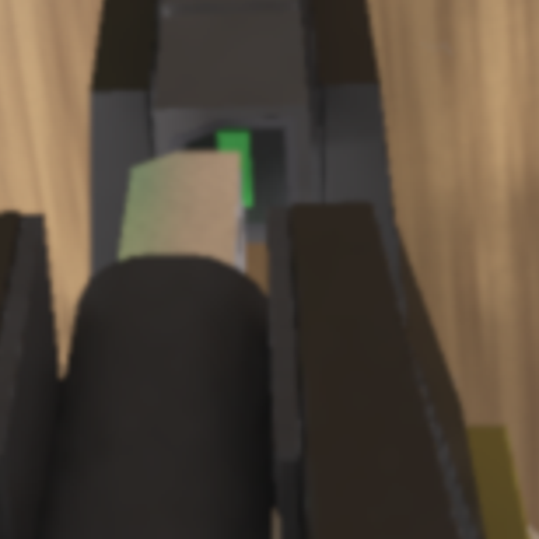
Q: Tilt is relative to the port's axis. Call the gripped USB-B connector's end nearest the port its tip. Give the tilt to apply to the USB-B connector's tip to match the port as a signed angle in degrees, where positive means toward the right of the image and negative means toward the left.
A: -2°
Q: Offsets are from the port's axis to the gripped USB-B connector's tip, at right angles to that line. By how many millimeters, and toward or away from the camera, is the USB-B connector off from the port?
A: 3 mm toward the camera.
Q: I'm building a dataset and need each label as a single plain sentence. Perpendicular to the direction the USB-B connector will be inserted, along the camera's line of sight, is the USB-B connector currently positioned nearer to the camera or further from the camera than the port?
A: It is positioned nearer to the camera.
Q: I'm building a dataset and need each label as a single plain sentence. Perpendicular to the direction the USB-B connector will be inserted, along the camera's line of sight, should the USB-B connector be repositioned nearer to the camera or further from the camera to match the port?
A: It should be repositioned further from the camera.
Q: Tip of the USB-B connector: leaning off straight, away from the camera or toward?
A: Toward
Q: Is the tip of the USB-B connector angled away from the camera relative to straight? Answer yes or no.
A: no
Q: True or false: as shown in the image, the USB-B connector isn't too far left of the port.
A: False
